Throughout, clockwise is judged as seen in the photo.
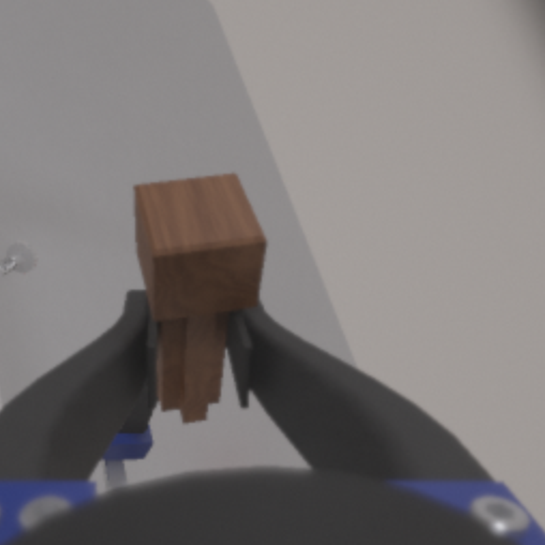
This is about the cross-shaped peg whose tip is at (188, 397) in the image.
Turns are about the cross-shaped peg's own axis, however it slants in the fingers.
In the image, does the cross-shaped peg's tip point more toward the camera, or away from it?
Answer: Away
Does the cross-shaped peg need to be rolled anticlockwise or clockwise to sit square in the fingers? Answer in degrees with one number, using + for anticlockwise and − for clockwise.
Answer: -11.1
